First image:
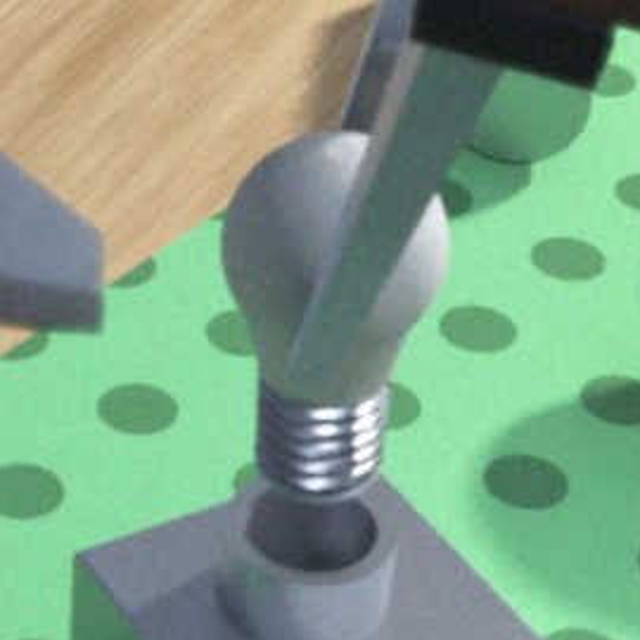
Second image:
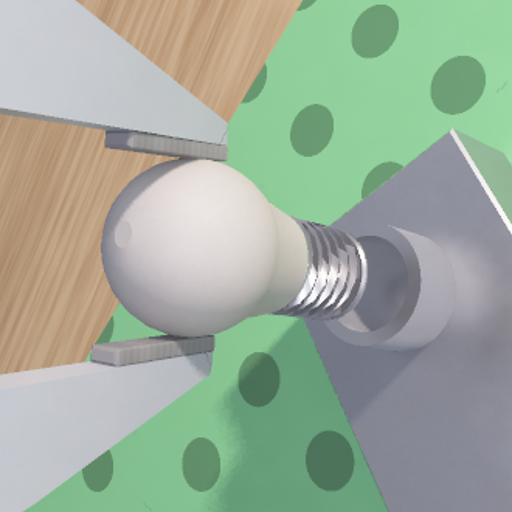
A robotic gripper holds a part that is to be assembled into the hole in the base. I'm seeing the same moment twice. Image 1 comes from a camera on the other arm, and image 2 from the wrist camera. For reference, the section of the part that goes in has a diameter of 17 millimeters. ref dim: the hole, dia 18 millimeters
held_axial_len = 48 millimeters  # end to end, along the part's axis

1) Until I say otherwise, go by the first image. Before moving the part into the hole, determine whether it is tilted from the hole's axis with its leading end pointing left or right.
right
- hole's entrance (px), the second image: x=365, y=283

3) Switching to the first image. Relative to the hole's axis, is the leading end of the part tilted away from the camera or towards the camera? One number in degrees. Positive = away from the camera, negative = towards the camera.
1
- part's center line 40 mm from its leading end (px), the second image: x=165, y=242
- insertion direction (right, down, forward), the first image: [-0.01, 0.76, 0.65]
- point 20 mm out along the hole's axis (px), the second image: x=300, y=268
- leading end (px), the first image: x=317, y=463
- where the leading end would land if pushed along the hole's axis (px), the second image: x=365, y=282
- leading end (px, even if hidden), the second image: x=331, y=274
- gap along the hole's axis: 1.08 cm
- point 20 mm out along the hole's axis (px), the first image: x=324, y=409
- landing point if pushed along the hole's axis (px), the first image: x=309, y=525
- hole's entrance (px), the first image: x=310, y=526
